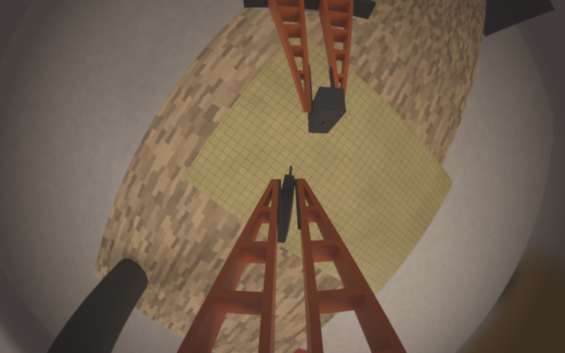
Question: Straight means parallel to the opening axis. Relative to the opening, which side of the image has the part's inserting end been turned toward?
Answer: Right
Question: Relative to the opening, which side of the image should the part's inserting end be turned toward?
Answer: Left
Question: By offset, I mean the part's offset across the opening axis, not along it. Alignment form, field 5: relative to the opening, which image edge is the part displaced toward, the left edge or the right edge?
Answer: Left edge
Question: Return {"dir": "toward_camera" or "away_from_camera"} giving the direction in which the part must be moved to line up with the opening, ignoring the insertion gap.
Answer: {"dir": "away_from_camera"}
